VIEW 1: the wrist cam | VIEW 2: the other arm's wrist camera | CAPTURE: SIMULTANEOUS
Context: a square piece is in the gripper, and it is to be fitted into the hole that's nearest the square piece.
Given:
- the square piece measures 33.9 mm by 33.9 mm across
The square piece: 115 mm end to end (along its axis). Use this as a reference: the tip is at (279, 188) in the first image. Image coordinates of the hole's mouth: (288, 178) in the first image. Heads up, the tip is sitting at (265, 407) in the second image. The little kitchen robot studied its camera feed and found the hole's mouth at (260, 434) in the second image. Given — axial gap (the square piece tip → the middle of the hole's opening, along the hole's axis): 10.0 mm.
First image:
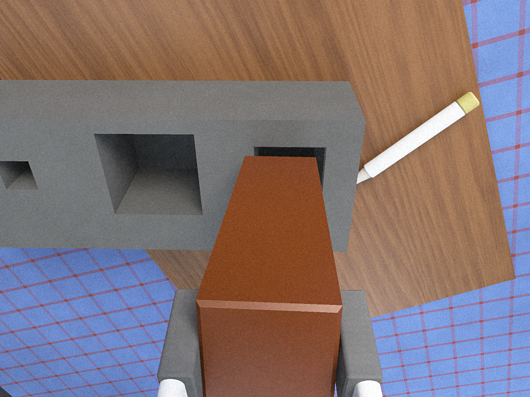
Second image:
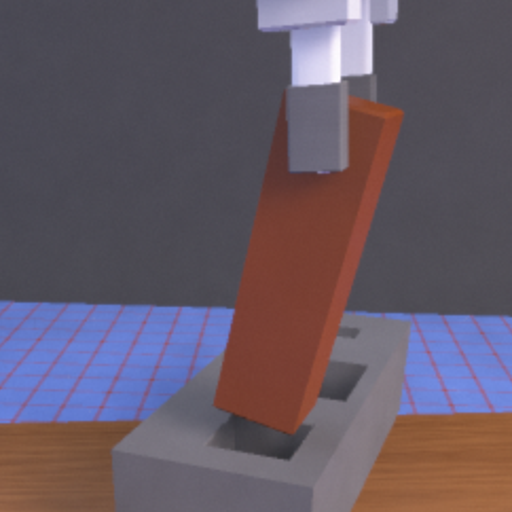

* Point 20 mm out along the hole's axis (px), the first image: (289, 200)
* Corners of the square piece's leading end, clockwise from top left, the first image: (247, 157), (313, 158), (310, 218), (248, 216)
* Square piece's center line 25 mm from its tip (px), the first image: (278, 209)
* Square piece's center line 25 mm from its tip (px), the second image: (280, 351)
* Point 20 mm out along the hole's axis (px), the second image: (262, 388)
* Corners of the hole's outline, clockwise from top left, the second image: (235, 411), (313, 424), (288, 459), (205, 444)
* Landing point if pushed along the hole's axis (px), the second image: (264, 430)
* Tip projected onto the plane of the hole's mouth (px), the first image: (279, 178)
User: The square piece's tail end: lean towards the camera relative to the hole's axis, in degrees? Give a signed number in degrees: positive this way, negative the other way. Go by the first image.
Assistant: +12
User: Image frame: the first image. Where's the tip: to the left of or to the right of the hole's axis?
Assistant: Left
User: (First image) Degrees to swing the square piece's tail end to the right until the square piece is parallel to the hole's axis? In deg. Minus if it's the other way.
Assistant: +1
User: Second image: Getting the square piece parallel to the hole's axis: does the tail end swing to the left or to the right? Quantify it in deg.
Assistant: Left, 12°
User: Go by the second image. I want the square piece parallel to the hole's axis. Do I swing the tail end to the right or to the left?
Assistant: Left
